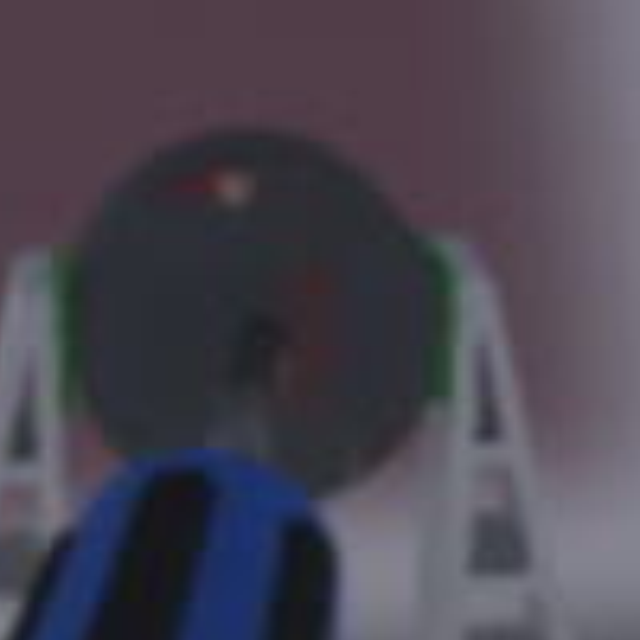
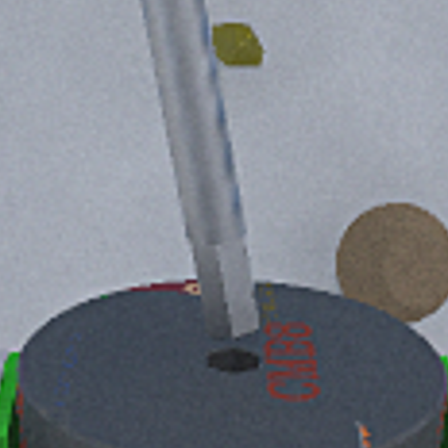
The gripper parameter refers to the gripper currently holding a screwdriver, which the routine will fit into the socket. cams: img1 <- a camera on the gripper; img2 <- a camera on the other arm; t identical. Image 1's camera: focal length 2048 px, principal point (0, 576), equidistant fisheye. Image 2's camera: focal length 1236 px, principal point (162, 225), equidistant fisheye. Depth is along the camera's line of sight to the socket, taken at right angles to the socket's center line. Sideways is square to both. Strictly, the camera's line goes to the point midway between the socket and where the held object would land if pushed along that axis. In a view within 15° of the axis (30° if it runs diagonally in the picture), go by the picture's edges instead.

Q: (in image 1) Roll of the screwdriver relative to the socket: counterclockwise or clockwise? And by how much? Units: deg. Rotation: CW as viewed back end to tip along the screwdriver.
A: Unclear from this view: somewhere between 11 degrees clockwise and 17 degrees counterclockwise. A closer look or another angle would help.
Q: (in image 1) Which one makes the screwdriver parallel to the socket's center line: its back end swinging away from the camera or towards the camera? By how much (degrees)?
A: 5 degrees away
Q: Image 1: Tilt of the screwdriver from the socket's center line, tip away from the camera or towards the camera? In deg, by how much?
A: 5 degrees away
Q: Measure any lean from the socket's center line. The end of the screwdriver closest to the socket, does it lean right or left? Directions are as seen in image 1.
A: It leans right.
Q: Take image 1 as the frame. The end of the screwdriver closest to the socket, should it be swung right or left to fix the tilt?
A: It should be swung left.
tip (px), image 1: (264, 347)
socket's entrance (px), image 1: (261, 343)
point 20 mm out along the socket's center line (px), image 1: (284, 403)
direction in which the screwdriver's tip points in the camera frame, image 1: [0.20, -0.40, 0.89]
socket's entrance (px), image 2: (233, 359)
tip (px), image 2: (234, 329)
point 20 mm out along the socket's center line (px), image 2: (240, 165)
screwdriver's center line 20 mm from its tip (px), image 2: (198, 134)
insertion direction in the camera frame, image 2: [-0.01, 0.94, 0.34]
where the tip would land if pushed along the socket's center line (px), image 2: (233, 357)
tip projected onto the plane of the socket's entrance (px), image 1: (261, 338)
